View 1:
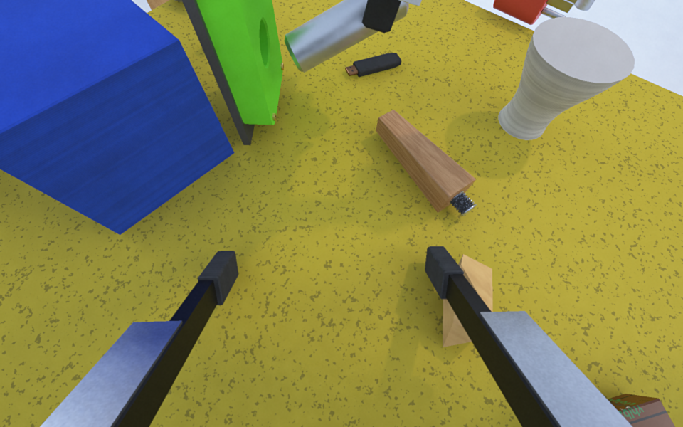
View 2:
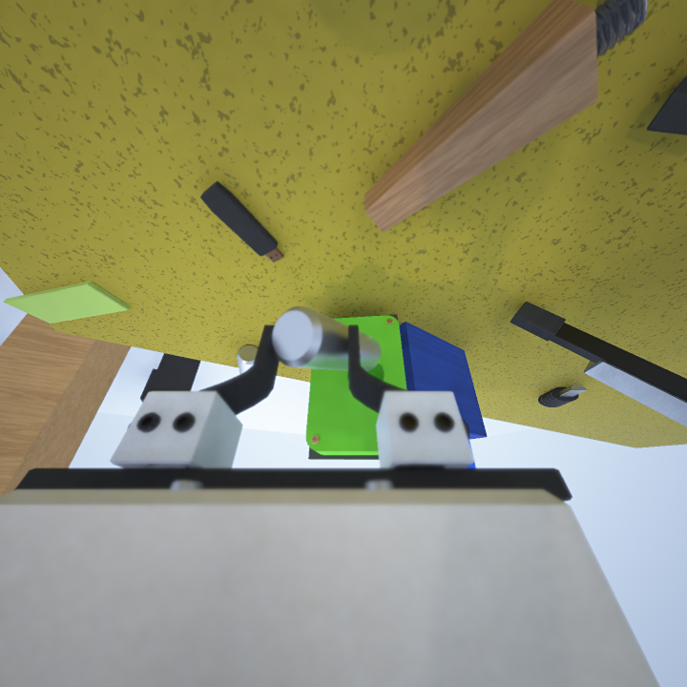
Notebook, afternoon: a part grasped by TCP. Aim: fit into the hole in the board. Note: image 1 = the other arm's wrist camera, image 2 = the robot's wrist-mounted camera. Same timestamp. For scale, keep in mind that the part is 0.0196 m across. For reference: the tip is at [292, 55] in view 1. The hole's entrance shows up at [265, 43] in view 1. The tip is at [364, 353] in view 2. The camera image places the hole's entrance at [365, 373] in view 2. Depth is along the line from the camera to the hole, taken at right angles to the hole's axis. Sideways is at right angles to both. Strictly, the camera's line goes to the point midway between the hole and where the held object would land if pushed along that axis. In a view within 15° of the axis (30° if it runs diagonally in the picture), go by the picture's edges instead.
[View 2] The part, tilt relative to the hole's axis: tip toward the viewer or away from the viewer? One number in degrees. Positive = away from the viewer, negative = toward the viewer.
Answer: +20
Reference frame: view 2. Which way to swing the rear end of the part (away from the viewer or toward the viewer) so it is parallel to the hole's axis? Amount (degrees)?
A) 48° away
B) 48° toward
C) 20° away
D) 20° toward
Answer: C
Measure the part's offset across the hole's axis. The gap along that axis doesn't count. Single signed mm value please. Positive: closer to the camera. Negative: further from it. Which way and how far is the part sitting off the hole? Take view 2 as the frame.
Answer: -5.9
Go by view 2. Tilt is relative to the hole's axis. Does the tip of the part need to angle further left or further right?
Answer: Further left
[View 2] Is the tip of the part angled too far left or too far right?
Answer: Too far right
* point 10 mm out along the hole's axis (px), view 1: [285, 44]
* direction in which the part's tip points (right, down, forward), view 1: [-0.90, 0.41, 0.16]
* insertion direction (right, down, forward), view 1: [-1.00, -0.04, -0.02]
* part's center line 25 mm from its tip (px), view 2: [344, 348]
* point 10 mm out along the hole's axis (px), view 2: [364, 365]
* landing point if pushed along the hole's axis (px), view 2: [365, 363]
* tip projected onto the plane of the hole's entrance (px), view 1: [267, 54]
